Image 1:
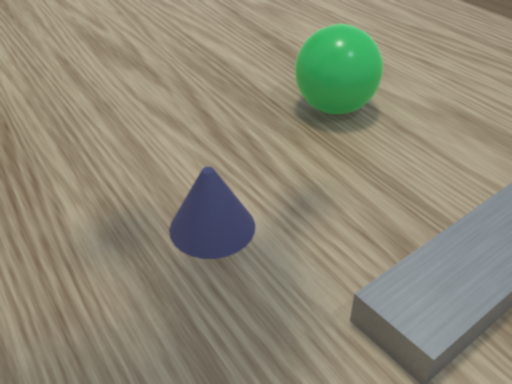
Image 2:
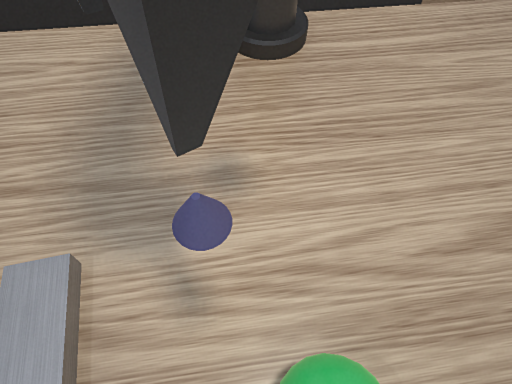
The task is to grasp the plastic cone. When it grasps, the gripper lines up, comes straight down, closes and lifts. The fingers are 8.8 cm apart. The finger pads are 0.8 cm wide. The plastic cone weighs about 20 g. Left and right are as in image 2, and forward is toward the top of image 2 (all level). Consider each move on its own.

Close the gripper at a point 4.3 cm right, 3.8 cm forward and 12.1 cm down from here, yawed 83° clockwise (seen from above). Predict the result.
A finger hits the plastic cone on the way in.

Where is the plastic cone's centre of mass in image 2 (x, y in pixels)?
(200, 216)

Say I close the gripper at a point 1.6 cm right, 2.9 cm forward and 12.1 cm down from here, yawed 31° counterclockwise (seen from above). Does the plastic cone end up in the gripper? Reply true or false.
false
